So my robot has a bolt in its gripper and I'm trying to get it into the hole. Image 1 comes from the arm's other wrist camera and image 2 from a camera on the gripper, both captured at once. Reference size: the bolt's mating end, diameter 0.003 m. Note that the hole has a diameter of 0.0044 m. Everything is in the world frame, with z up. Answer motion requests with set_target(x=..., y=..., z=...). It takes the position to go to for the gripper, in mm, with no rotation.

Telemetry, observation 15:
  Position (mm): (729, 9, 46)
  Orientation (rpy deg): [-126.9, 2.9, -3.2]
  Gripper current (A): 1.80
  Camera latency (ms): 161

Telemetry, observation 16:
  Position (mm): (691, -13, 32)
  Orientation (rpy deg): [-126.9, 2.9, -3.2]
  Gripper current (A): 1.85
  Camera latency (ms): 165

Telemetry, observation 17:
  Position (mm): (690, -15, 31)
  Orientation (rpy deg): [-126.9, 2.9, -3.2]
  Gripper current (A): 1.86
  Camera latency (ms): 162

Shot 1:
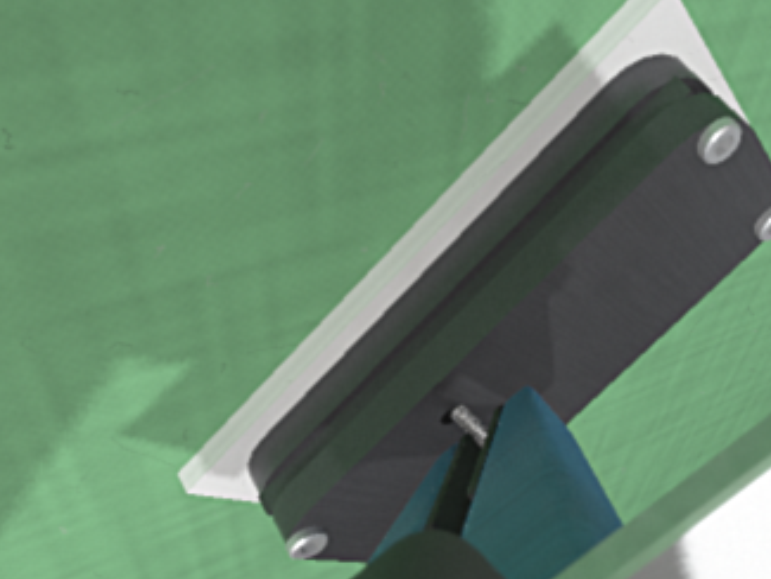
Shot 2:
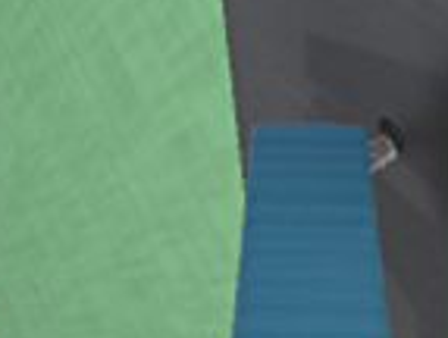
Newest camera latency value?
162 ms

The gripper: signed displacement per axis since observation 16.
(-1, -2, -1)

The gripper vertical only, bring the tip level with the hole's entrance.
set_target(x=690, y=-15, z=31)
